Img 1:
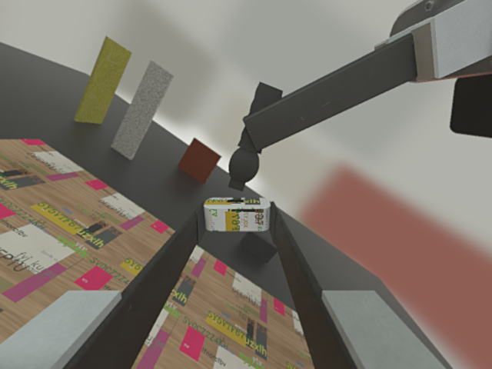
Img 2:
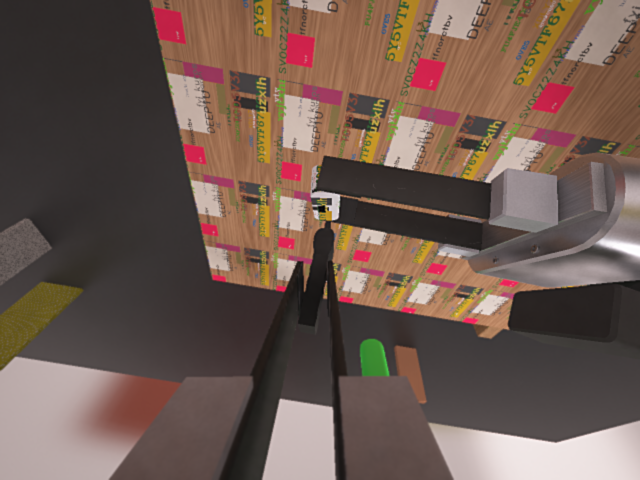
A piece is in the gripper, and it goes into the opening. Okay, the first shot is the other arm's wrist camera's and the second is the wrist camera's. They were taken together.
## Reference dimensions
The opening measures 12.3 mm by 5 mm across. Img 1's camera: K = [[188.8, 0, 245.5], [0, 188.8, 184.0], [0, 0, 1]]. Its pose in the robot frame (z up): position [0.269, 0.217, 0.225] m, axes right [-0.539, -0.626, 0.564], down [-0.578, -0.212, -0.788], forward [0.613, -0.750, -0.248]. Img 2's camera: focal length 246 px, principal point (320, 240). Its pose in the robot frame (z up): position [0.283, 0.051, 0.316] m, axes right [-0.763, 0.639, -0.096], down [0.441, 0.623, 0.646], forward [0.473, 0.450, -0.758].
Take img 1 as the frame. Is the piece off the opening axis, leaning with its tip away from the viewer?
no
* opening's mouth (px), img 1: (235, 200)
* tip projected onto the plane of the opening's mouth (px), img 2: (329, 209)
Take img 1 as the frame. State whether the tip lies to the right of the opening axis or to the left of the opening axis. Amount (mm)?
left, 0.1 mm
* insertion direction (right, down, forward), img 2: [0.05, -0.96, 0.26]
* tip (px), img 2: (328, 225)
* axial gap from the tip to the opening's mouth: 11.5 mm
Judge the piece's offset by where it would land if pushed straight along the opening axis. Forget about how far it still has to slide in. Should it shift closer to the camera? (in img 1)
No
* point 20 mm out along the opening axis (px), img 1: (235, 175)
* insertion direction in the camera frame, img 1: [0.00, 0.94, 0.33]
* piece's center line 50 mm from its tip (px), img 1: (260, 117)
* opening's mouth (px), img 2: (321, 209)
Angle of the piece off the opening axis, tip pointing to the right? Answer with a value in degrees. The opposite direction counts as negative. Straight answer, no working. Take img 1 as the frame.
-20
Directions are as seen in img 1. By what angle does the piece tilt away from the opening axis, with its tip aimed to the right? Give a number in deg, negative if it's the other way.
-20
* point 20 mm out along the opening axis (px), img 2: (320, 237)
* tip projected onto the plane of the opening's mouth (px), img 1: (235, 203)
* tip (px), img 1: (235, 188)
